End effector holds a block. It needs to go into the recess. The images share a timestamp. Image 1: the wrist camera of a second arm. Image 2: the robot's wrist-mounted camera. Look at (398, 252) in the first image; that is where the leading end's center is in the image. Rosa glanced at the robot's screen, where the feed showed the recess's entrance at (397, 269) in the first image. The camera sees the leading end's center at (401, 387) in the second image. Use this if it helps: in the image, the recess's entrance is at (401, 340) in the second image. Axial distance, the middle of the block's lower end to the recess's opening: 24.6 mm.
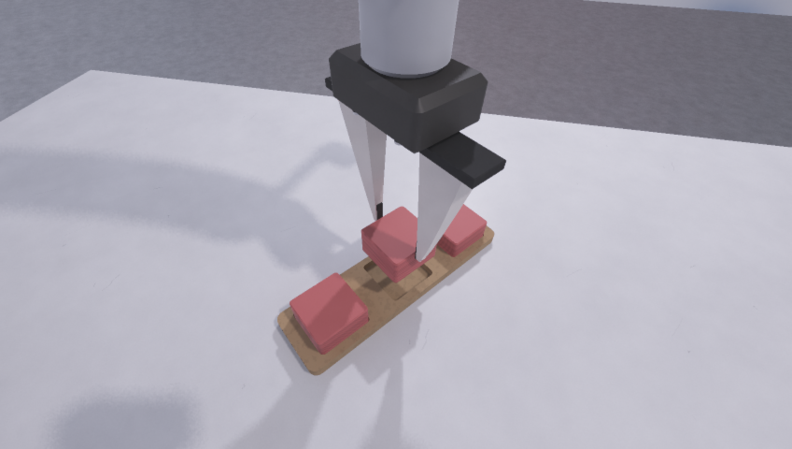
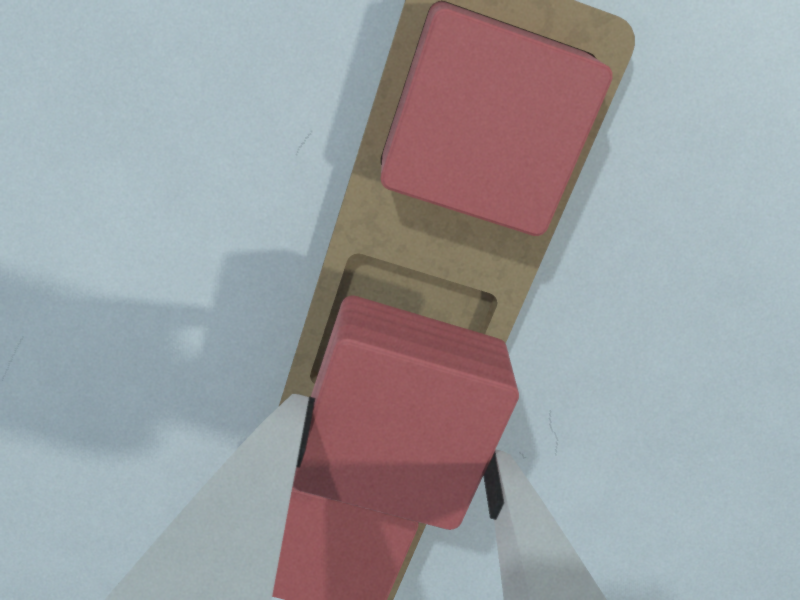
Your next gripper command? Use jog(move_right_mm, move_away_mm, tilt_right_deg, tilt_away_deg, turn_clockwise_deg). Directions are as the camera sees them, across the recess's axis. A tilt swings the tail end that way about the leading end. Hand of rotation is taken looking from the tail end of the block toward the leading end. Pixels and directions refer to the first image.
jog(0.2, 0.2, 0, 0, 0)
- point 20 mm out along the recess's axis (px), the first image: (398, 255)
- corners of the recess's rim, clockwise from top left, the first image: (362, 266), (400, 241), (434, 272), (394, 302)
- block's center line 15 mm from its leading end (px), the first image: (399, 240)
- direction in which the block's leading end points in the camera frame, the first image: [-0.02, 0.66, 0.75]
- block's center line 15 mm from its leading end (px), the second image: (401, 420)
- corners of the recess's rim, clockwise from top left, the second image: (350, 250), (500, 296), (447, 422), (307, 382)
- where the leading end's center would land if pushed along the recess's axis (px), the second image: (401, 341)
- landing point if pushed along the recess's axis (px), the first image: (397, 270)
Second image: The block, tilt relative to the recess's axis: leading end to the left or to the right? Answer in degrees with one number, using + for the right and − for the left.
-0.1
